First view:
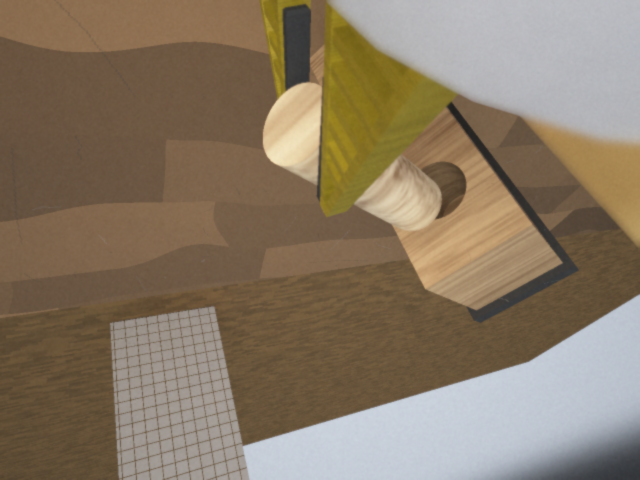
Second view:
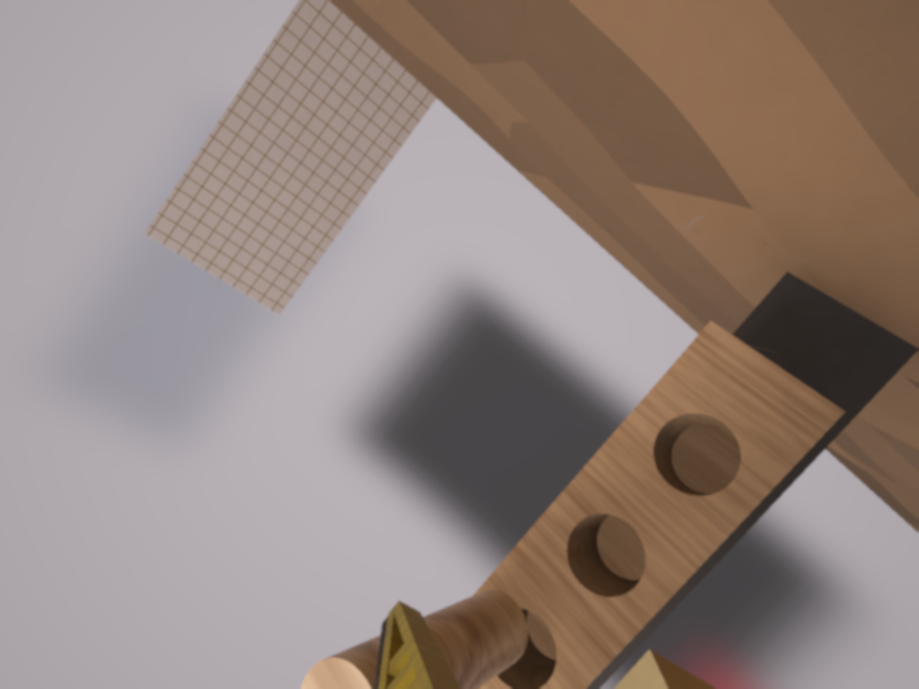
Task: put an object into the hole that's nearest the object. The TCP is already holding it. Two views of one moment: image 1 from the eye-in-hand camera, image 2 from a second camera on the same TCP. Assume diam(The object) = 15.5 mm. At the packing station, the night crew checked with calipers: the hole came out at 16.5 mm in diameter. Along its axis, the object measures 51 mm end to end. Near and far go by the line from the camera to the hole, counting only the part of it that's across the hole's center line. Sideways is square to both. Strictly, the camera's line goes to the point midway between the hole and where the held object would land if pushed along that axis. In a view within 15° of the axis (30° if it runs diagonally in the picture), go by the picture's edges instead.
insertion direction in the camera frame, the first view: [0.61, 0.26, 0.75]
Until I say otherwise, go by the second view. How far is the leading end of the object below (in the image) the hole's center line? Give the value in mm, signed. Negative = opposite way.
-6
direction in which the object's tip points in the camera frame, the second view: [0.51, 0.16, 0.85]
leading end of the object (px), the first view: (413, 203)
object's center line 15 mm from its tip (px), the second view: (460, 647)
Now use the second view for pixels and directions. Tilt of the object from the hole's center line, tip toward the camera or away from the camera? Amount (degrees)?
3 degrees toward
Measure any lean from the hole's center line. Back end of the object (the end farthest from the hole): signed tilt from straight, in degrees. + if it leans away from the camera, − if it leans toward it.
3°
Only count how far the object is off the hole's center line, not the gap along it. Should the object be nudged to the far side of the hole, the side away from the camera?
No
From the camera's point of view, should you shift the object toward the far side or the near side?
The near side
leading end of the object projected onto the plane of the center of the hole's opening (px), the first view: (416, 205)
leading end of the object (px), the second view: (495, 627)
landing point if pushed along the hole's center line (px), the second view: (498, 625)
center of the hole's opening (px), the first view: (435, 190)
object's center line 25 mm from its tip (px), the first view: (367, 172)
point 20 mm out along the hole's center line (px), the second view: (479, 675)
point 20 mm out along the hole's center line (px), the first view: (401, 160)
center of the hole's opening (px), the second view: (520, 648)
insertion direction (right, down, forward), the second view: [0.47, 0.21, 0.86]
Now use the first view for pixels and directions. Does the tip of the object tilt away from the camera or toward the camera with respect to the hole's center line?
away
